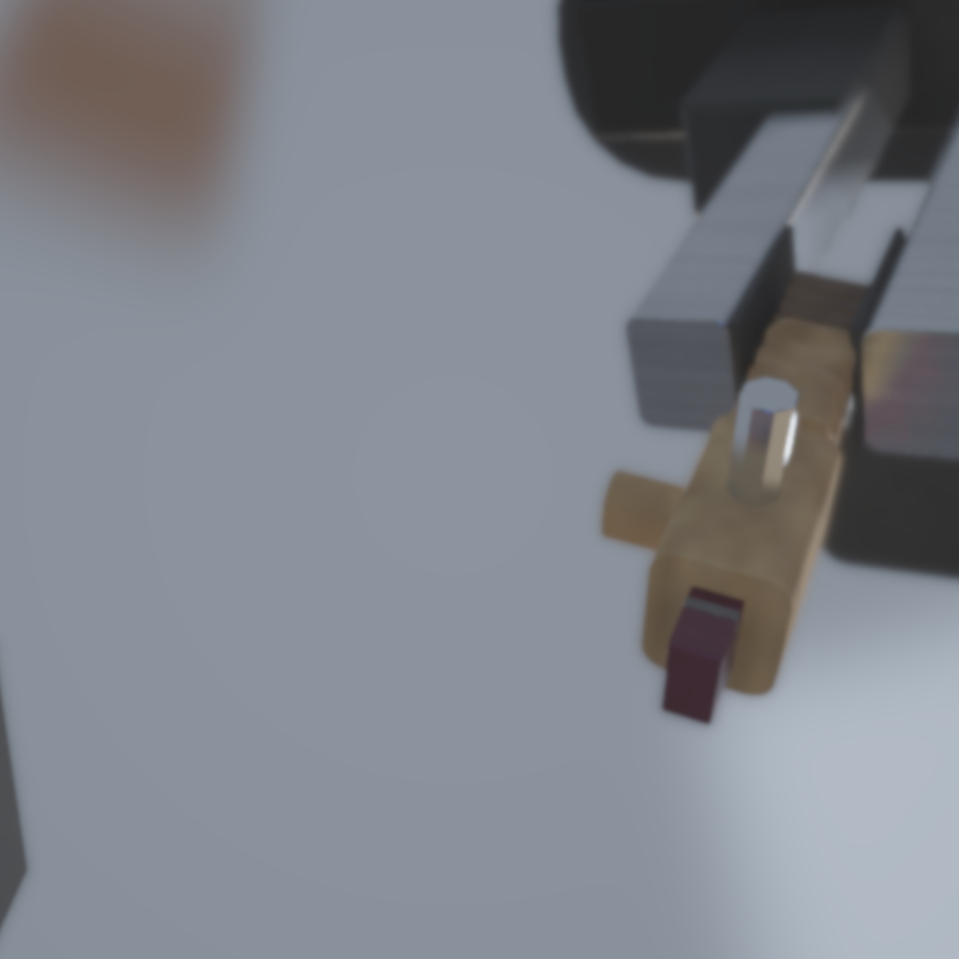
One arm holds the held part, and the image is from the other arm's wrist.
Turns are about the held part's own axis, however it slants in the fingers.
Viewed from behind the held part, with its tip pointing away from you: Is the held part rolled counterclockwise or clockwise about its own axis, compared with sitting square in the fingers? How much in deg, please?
12 degrees counterclockwise

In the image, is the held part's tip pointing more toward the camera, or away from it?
Toward

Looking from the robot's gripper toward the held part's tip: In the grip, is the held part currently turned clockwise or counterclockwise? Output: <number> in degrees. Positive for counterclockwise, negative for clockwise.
12
